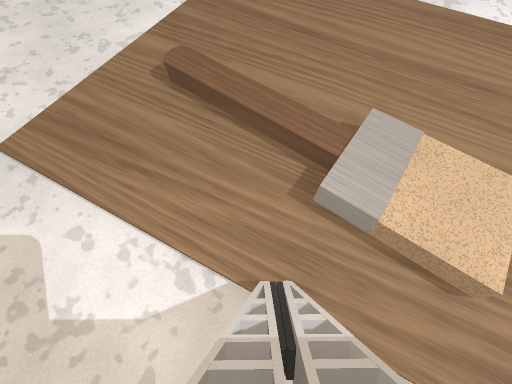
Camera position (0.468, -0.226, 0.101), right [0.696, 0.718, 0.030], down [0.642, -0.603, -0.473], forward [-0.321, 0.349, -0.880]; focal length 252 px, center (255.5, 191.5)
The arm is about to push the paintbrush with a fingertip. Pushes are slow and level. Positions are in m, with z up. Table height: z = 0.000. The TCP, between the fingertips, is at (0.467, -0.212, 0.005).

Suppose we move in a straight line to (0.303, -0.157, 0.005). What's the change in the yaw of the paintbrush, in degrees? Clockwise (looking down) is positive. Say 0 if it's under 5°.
0
